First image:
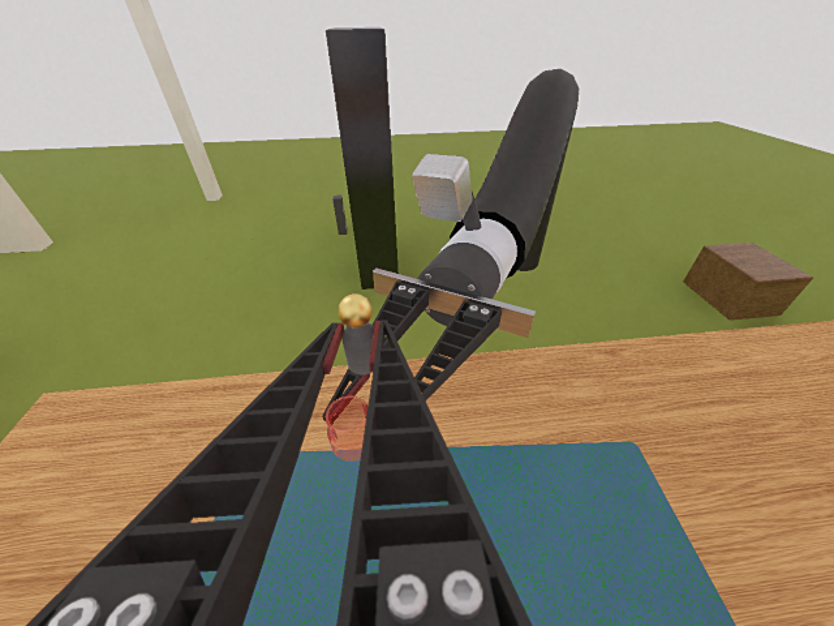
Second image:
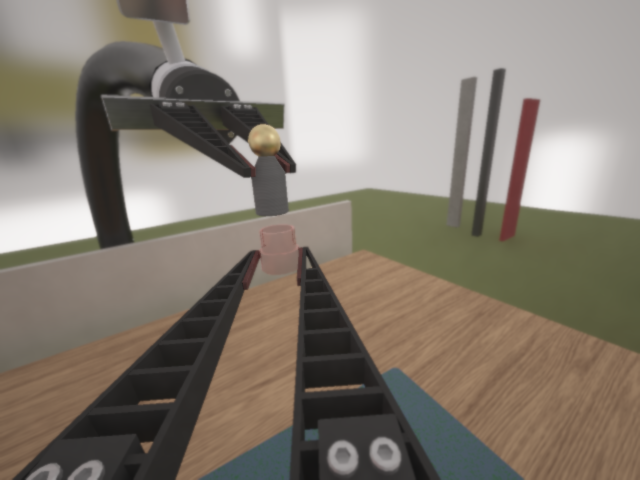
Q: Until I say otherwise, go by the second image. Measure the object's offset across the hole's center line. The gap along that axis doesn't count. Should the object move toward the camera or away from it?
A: away

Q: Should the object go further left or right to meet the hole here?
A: right

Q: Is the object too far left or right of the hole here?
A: left
